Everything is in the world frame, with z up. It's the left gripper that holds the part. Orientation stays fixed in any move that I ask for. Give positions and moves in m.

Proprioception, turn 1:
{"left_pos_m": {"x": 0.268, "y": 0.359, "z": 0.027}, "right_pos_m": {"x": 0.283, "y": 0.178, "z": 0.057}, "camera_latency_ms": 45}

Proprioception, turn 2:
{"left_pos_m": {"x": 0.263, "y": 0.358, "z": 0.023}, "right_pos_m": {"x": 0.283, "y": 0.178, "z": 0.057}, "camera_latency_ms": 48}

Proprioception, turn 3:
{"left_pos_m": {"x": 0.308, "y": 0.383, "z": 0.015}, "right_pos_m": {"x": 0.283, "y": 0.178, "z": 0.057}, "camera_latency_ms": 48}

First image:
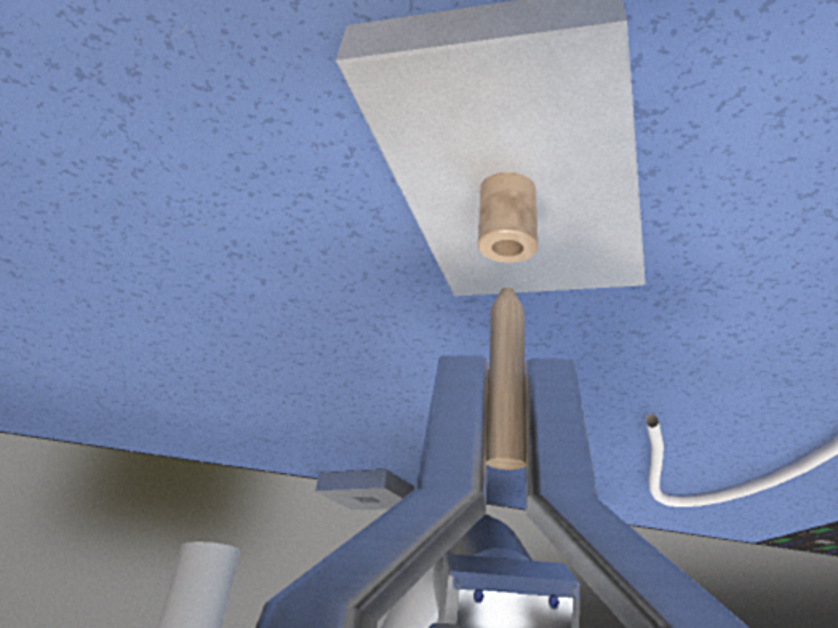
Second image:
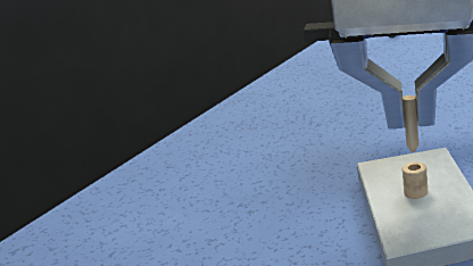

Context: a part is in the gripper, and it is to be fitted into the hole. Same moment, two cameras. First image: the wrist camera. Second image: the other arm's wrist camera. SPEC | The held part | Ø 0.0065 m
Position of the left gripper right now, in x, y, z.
{"x": 0.308, "y": 0.383, "z": 0.015}
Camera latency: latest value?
48 ms
